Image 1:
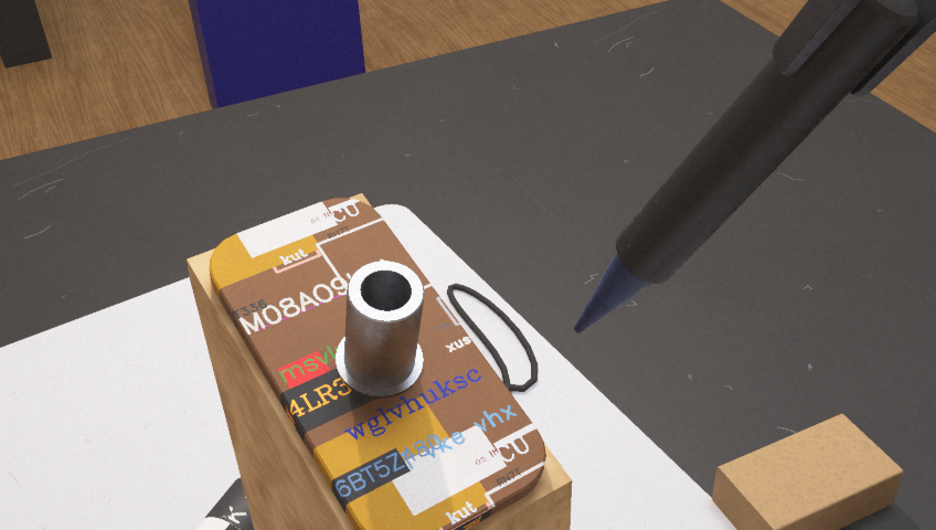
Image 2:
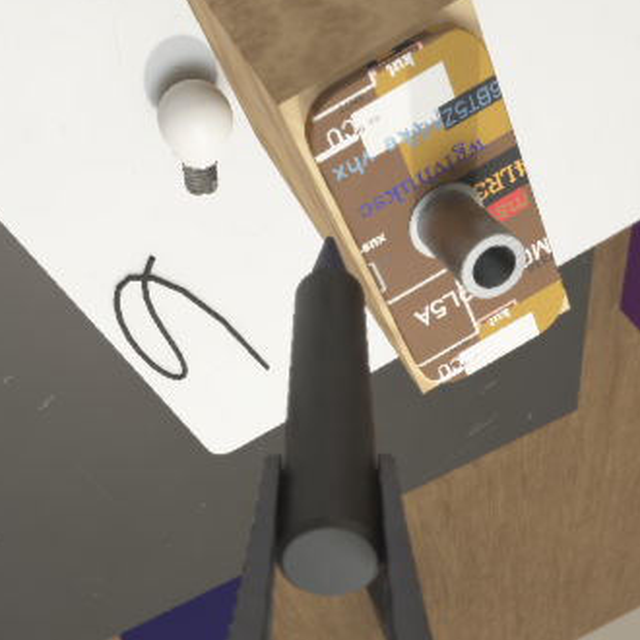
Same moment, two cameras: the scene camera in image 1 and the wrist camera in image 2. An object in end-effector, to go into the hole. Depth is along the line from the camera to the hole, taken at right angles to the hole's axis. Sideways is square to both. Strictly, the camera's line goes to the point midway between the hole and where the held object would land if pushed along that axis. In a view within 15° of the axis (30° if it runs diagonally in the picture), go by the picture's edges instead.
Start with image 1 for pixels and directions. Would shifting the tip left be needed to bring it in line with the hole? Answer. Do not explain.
Yes
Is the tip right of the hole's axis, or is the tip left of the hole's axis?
Right
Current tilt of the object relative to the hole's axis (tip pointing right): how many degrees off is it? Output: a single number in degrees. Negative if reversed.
-17
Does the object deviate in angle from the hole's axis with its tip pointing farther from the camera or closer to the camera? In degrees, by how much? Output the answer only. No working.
Closer, 4 degrees
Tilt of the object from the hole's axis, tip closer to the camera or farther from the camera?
Closer
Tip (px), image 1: (578, 329)
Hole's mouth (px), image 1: (386, 290)
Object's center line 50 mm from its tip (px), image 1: (703, 191)
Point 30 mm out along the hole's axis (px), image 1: (394, 202)
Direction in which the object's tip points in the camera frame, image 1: [-0.41, 0.58, 0.71]
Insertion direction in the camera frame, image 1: [-0.12, 0.62, 0.78]
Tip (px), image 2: (329, 240)
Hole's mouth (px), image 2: (494, 267)
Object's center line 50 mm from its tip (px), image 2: (329, 355)
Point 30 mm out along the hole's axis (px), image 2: (556, 326)
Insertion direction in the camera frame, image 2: [-0.30, -0.55, 0.78]
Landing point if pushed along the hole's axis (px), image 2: (329, 239)
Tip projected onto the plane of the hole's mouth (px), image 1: (577, 330)
